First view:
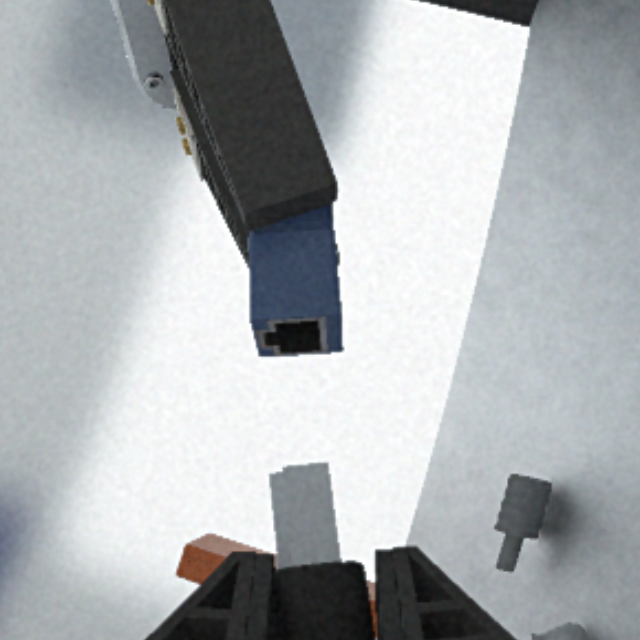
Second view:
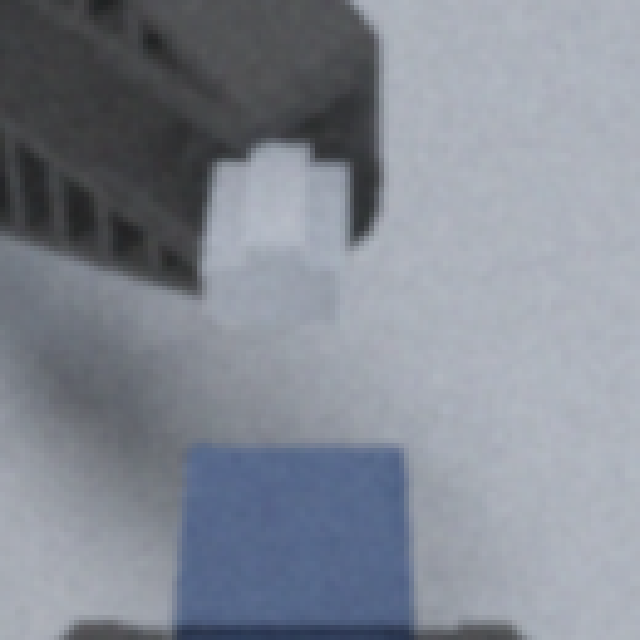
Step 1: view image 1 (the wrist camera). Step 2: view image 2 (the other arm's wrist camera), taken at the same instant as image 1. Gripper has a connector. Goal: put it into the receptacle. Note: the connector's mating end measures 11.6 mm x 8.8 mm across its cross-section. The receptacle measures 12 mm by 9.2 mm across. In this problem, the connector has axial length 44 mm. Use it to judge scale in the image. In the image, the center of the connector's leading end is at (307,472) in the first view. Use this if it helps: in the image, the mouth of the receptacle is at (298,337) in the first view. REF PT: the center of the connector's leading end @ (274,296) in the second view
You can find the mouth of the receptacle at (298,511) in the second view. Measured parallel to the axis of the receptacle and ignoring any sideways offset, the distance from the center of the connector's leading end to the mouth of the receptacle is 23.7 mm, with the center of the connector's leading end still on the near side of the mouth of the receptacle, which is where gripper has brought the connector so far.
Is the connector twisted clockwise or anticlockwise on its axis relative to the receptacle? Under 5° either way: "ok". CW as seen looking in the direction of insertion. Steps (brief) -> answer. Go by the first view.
Across its tip, its midline runs from (277,475) to (336,469)
Matched to the receptacle, that would run from (277,475) to (336,469)
So it's rolled about 0°
=> ok
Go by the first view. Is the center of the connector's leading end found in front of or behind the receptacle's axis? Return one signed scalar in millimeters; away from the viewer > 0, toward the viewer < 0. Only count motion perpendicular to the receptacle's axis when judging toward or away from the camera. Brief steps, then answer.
The first view: tip at (307,472), receptacle at (298,337)
The second view: tip at (274,296), receptacle at (298,511)
Let g be the gap along the axis, d the offset away from the first view's camera, and s the offset to the right in the first view
s ≈ 0.0 mm
In the first view it looks 20.5 mm out along the axis: 0.91 g + 0.42 d = 20.5
In the second view it looks -2.3 mm across the axis (right is positive): 1.0 d + 0.07 s = -2.3
Solving: g = 23.6 mm, d = -2.3 mm
=> -2.3
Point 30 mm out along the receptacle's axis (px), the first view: (309,515)
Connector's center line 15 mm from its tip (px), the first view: (319,570)
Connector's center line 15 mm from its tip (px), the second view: (282,192)
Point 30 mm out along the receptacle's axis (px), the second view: (303,247)
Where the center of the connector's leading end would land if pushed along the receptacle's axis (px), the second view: (266,512)
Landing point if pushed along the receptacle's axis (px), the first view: (298,331)
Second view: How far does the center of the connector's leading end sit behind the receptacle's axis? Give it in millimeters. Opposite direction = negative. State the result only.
+0.2
